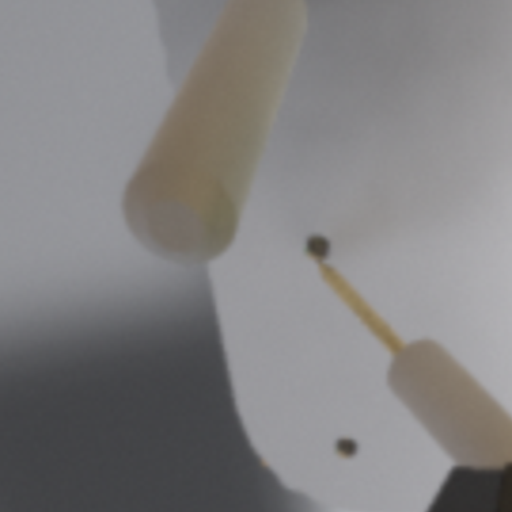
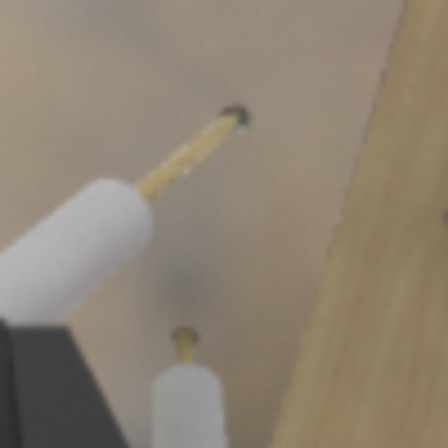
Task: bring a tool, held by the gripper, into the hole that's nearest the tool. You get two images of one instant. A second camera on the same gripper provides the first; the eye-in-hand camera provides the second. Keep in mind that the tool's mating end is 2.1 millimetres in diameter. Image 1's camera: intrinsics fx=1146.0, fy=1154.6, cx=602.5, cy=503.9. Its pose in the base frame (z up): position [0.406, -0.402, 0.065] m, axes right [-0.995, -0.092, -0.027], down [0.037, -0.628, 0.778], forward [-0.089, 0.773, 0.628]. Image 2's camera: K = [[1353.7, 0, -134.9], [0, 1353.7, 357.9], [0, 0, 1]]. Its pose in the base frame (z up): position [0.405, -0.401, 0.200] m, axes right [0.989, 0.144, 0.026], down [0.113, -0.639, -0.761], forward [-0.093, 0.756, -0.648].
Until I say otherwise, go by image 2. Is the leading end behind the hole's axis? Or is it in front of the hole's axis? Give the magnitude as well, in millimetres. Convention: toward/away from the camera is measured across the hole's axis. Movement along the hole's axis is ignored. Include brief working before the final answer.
Image 2: leading end at (237, 115), hole at (235, 119)
Image 1: leading end at (318, 262), hole at (317, 248)
Let g be the gap along the axis, d the offset away from image 2's camera, and s the offset to the right in image 2
s ≈ 0.3 mm
In image 2 it looks -0.4 mm out along the axis: 0.5 g + 0.86 d = -0.4
In image 1 it looks 1.6 mm out along the axis: 0.46 g - 0.72 d + 0.51 s = 1.6
Solving: g = 1.3 mm, d = -1.2 mm
Final answer: in front, 1.2 mm
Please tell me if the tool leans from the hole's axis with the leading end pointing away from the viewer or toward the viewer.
away
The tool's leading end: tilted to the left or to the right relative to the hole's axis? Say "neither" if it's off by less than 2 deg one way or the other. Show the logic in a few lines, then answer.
Leading end at (237, 115)
30 mm back along its center line: (92, 236)
If it were straight, that would be at (260, 292)
The difference has a component of 159.2 px to the left
At about 11.83 px/mm, that's 159.2 / 11.83 = 13.5 mm
Its back end leans asin(13.5 / 30) = 27° that way, so its leading end points to the right
Final answer: right
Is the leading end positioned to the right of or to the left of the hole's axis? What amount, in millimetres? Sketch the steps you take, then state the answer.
Leading end at (237, 115), hole at (235, 119)
Gap along the axis ≈ 1.4 mm
Pushed straight in, it lands at (236, 109)
Its miss has a component of 2.8 px to the right
Scale that way ≈ 10.1 px/mm
Offset = 2.8 / 10.1 = 0.3 mm
Final answer: right, 0.3 mm
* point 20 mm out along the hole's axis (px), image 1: (298, 334)
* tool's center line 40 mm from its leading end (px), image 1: (484, 441)
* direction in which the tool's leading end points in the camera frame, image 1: [-0.56, -0.57, 0.60]
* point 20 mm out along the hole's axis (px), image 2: (248, 229)
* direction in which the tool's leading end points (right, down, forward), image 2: [0.60, -0.47, 0.64]
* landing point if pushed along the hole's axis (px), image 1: (319, 257)
